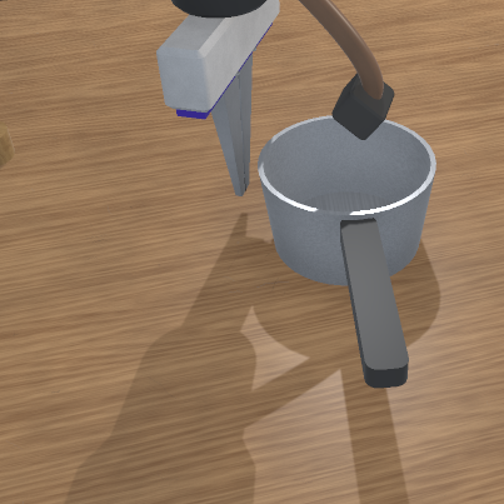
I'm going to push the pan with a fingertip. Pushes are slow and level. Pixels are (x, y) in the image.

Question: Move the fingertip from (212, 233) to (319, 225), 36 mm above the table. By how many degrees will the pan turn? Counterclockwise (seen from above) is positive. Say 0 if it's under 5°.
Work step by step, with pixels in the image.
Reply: In the image, it goes mostly right.
The center of mass is at (348, 214). Projected to the push's height, it's at (348, 202).
The push's line passes below the center of mass.
Pushing right, below the center of mass, turns it counterclockwise.
Answer: 9
